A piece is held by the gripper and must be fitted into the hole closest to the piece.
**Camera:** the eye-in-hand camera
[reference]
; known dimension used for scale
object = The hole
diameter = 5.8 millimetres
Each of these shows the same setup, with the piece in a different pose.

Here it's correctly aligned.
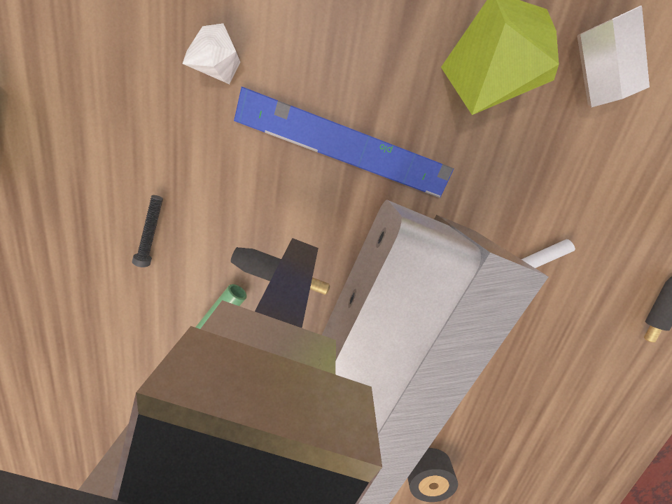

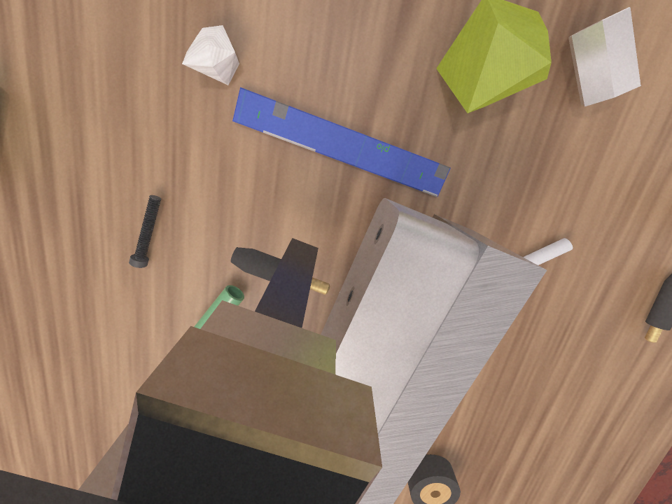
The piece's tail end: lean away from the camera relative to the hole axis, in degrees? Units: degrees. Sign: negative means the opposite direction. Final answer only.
-1
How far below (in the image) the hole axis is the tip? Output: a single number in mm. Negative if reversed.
1
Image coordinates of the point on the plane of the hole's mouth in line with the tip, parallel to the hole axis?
[349, 297]
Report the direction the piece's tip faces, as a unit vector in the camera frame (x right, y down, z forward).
[0.93, 0.36, 0.12]

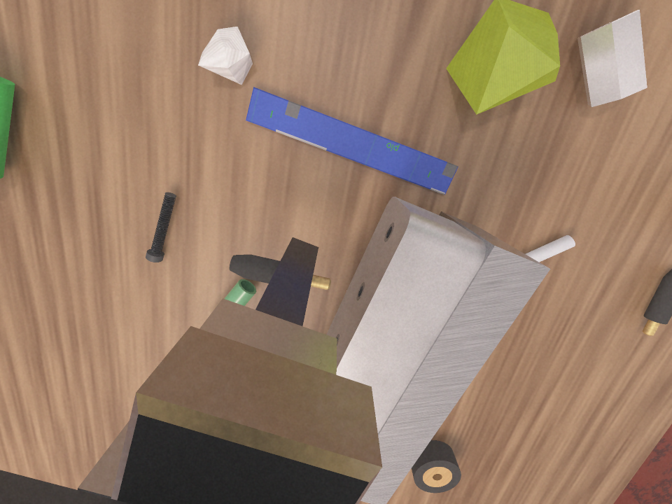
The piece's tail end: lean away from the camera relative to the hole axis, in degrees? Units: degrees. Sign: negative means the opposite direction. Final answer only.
3
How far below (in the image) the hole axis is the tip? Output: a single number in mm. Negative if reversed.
2
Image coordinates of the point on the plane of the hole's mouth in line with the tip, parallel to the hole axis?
[361, 296]
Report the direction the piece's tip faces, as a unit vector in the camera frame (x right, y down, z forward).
[0.97, 0.22, 0.07]

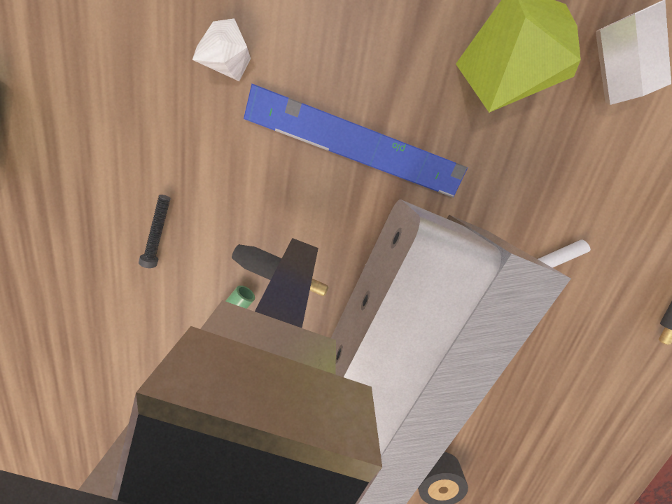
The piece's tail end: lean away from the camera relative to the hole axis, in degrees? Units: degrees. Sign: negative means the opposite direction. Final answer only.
6
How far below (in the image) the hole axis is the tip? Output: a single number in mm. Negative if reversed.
2
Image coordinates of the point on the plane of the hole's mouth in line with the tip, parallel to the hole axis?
[362, 304]
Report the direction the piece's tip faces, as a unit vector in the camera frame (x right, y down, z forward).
[0.92, 0.40, 0.00]

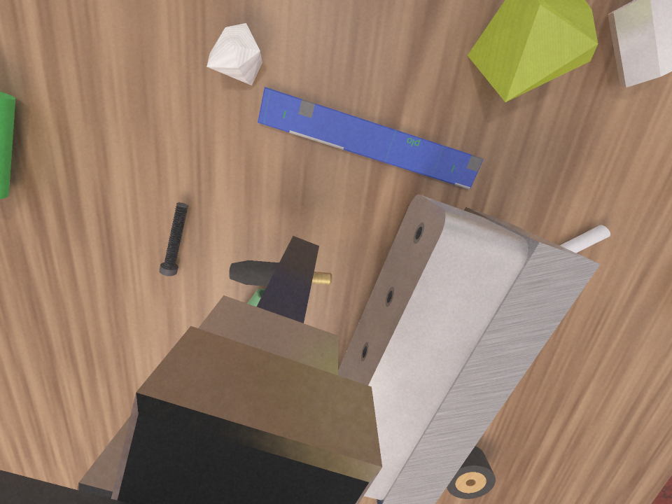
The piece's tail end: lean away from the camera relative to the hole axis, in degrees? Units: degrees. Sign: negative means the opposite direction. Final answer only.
3
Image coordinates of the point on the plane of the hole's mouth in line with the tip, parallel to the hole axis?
[387, 296]
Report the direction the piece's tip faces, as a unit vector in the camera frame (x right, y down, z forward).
[0.99, 0.08, 0.07]

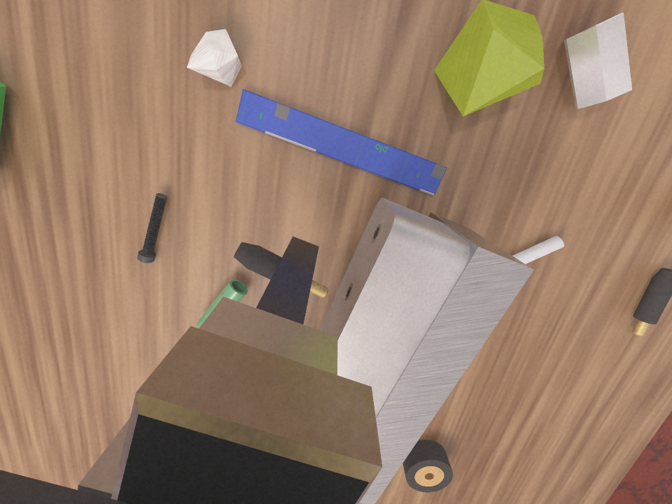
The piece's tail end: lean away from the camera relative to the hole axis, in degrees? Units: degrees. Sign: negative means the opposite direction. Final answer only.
-15
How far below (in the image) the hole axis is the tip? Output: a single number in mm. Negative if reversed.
4
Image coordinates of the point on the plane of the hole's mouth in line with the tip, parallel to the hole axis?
[346, 300]
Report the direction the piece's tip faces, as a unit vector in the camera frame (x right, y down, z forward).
[0.81, 0.46, 0.36]

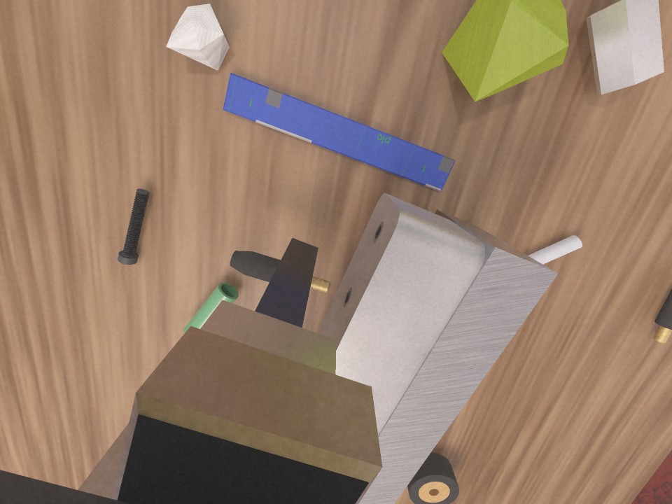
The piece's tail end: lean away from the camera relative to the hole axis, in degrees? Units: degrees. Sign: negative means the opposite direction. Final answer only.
2
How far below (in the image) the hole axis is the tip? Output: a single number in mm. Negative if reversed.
-1
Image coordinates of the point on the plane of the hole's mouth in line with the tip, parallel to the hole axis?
[345, 293]
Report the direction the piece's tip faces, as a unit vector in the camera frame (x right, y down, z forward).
[0.95, 0.30, 0.10]

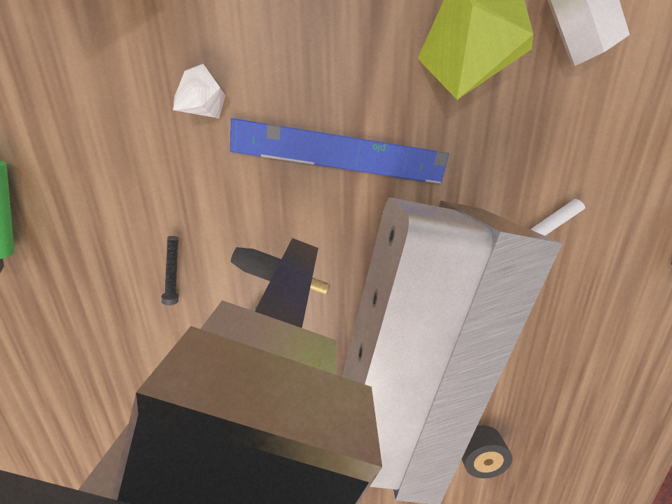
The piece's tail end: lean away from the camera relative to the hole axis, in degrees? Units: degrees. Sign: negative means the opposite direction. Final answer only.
-3
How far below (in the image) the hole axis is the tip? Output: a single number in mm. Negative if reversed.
-1
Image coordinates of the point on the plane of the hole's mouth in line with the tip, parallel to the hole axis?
[377, 297]
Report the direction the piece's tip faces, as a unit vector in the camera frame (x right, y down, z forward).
[0.93, 0.36, 0.12]
